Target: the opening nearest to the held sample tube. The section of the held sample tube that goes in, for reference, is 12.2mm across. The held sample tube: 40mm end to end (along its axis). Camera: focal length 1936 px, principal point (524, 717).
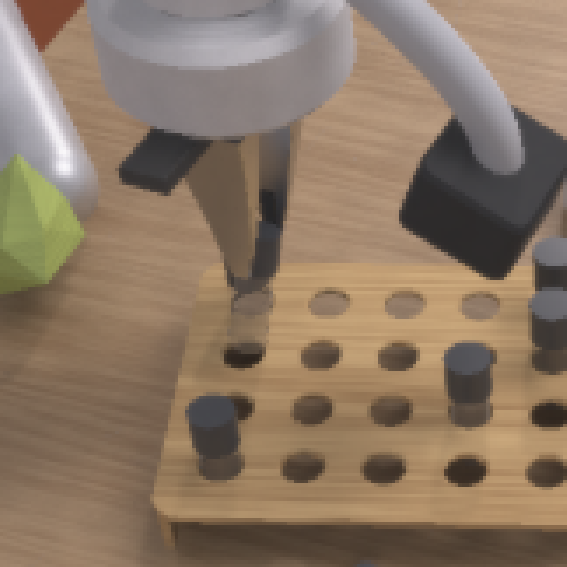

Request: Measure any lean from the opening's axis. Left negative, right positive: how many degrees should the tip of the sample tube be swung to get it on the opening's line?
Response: 14°

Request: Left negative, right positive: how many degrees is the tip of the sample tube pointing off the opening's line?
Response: -14°
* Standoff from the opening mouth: 3.9 mm
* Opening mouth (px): (243, 352)
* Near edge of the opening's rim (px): (245, 366)
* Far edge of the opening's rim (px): (240, 339)

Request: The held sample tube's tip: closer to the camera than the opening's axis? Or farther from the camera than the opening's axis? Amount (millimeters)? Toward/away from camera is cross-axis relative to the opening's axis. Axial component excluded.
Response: 1.3 mm closer
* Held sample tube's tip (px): (247, 345)

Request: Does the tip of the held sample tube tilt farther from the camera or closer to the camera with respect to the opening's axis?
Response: Closer

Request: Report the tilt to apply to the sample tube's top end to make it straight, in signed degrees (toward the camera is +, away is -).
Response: +12°
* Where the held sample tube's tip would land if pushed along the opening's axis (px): (249, 354)
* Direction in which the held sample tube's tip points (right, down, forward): [-0.17, 0.78, 0.61]
